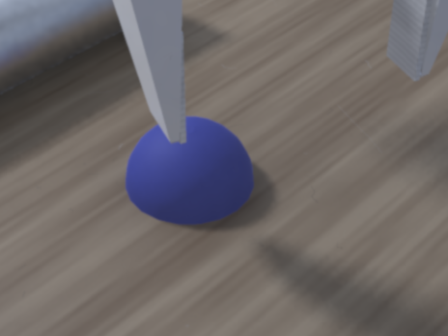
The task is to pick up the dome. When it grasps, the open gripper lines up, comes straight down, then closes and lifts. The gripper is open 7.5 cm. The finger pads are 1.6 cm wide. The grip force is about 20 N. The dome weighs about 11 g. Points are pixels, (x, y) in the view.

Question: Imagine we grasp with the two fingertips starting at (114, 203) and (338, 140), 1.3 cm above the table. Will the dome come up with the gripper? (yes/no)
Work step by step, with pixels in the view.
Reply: Way in: clear.
The fingers overlap it by 0.7 cm from their tips.
They meet a corner or a slope.
That's too steep for friction to hold.
Answer: no
